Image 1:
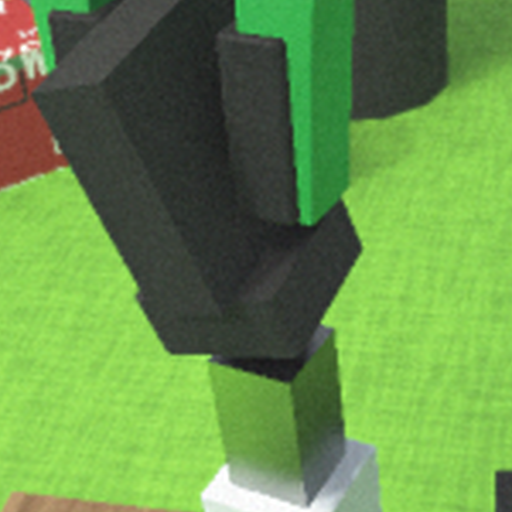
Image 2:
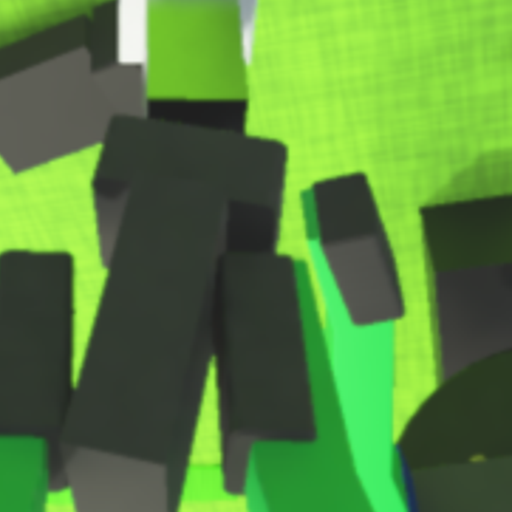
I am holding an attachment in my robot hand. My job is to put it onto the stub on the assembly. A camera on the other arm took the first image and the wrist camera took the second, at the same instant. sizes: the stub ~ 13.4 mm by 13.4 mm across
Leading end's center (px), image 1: [265, 299]
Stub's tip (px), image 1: [271, 344]
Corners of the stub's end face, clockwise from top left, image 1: [254, 306], [335, 327], [289, 384], [206, 361]
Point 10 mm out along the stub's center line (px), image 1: [263, 286]
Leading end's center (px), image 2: [198, 176]
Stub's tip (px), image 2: [195, 133]
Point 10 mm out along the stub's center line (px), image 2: [199, 189]
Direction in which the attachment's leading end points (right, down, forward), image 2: [0.26, -0.77, 0.58]
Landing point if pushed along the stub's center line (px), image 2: [195, 133]
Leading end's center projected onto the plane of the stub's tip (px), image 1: [271, 344]

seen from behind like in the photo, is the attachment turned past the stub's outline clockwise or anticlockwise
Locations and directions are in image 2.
anticlockwise

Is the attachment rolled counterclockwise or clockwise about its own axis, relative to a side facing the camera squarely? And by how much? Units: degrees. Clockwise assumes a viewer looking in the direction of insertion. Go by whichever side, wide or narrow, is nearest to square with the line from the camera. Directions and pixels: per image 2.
8° counterclockwise

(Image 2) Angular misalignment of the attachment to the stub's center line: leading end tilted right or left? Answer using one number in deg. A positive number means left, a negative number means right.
-14

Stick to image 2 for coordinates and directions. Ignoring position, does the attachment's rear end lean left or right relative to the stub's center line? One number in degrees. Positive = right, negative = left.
-14

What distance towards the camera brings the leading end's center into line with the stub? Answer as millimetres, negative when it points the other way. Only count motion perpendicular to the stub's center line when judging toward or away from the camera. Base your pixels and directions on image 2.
0.0

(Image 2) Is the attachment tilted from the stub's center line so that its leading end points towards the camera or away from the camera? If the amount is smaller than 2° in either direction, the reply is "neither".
Towards

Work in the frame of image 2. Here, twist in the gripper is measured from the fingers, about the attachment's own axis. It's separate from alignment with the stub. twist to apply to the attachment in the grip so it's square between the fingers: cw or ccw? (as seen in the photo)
cw

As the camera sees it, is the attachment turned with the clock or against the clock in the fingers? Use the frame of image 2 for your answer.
against
